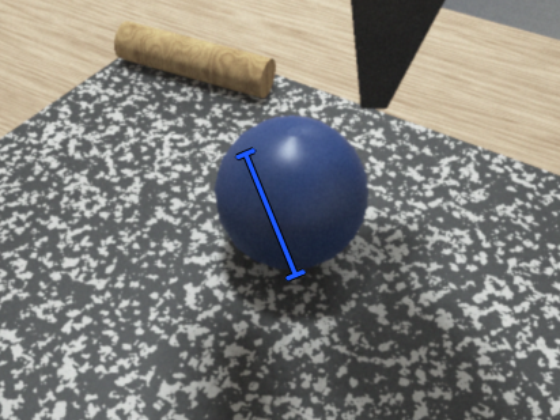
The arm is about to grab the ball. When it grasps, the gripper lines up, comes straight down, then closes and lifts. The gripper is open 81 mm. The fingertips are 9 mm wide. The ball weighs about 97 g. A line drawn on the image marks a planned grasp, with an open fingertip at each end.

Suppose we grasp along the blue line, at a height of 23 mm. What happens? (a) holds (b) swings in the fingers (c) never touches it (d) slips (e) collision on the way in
a
